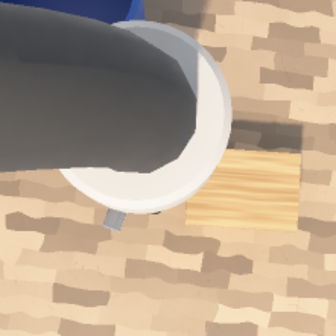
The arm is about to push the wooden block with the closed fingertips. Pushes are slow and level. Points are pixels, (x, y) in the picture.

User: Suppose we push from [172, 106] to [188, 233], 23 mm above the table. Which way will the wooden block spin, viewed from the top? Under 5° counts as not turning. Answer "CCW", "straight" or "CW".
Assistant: CCW
